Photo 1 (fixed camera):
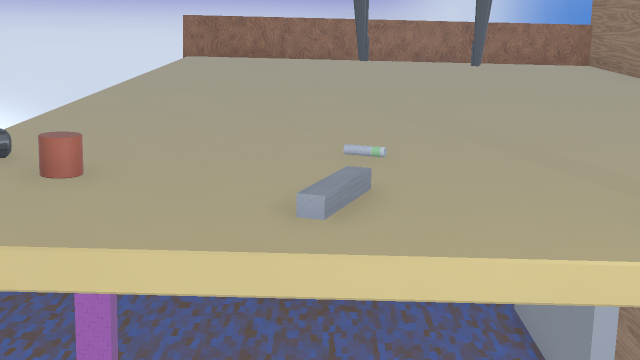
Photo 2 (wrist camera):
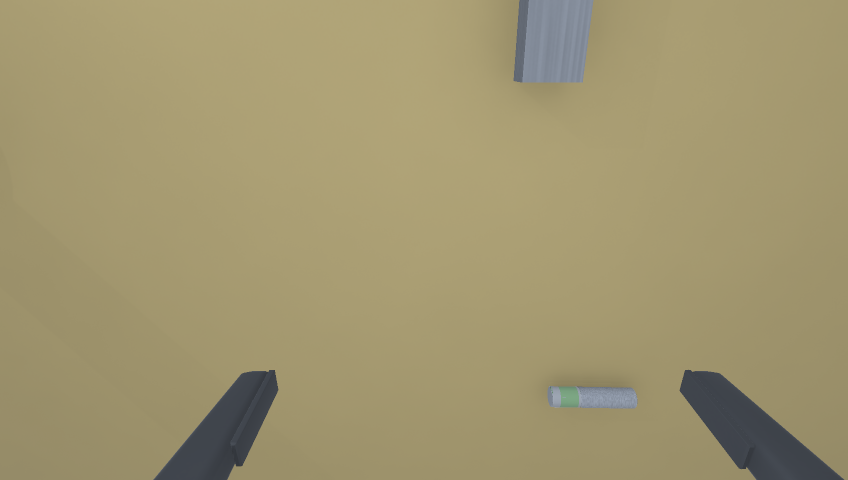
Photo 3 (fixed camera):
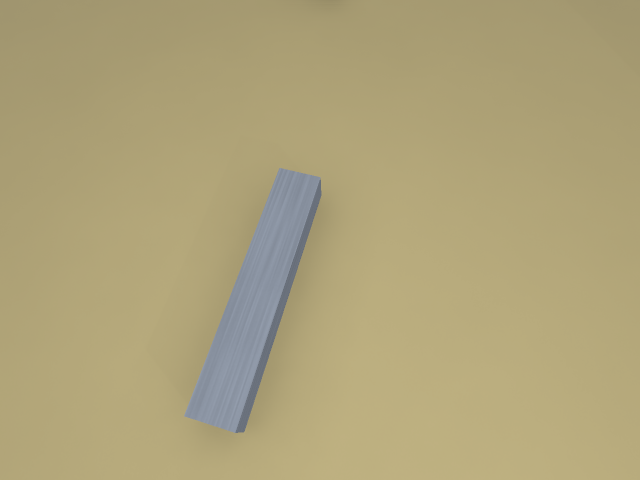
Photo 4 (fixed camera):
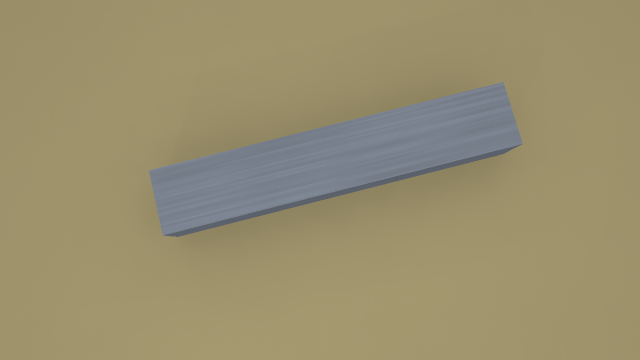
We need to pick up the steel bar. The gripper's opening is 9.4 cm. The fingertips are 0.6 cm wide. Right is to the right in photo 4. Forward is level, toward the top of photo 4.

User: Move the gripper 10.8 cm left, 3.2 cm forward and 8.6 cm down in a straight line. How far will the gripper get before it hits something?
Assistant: All the way
